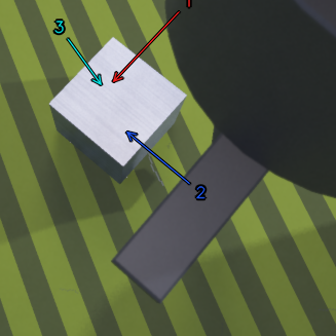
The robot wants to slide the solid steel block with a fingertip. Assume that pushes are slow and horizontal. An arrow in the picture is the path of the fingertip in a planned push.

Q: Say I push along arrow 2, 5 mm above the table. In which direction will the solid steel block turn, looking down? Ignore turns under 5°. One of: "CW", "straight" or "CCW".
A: straight
